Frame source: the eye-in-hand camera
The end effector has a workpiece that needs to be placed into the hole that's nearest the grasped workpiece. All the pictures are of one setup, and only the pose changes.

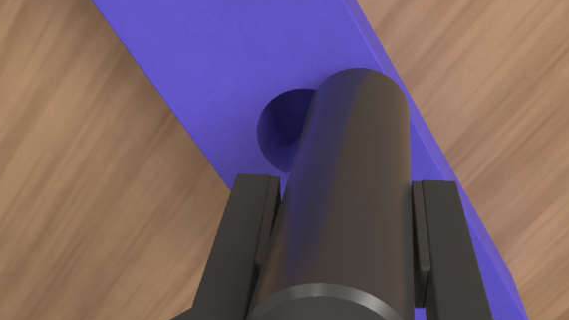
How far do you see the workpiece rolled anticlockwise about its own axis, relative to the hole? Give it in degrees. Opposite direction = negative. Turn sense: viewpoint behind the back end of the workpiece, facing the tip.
-18

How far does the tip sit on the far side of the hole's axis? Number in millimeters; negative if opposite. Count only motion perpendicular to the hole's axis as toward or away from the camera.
-7.9

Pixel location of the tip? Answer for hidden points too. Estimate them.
(359, 112)

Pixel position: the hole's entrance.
(304, 134)

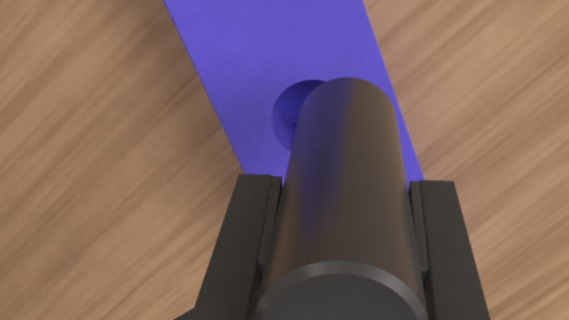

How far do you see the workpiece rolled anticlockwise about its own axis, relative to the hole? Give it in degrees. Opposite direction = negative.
-18

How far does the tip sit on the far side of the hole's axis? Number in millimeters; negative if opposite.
-9.1

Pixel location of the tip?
(347, 122)

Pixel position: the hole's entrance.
(312, 119)

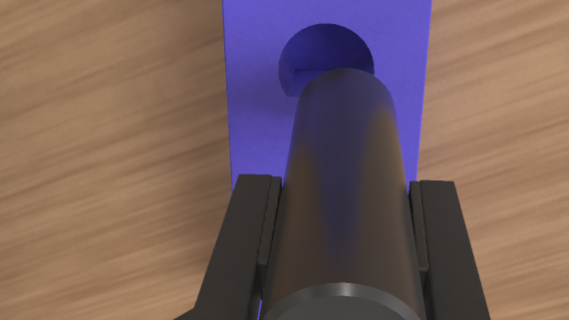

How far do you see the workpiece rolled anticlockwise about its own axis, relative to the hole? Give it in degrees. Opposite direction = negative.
0

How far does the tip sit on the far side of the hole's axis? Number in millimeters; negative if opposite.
7.4

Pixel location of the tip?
(345, 113)

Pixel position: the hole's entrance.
(326, 71)

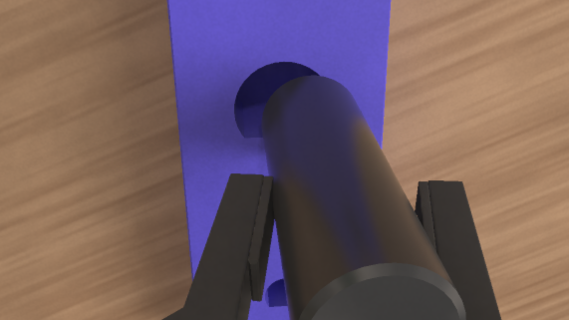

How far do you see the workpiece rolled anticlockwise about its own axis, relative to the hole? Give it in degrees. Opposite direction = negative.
15

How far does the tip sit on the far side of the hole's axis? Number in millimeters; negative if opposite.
4.2

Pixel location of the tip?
(310, 121)

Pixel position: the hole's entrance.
(284, 110)

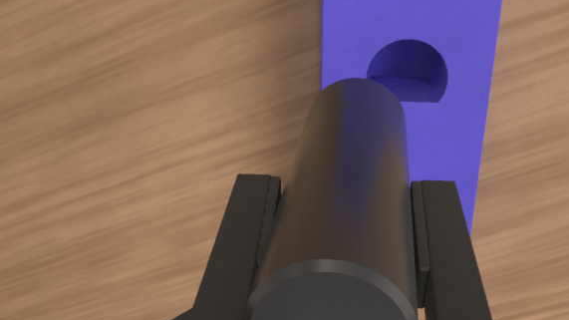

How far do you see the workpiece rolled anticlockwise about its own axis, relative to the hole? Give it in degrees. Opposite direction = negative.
-17

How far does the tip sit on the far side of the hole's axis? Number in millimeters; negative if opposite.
-3.1

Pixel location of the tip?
(356, 123)

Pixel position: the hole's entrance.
(406, 79)

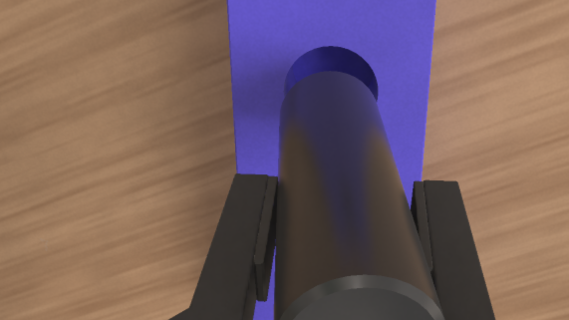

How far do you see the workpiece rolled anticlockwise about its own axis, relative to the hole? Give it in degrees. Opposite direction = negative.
0

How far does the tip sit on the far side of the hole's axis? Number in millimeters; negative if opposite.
2.7

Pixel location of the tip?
(328, 116)

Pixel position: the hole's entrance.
(330, 92)
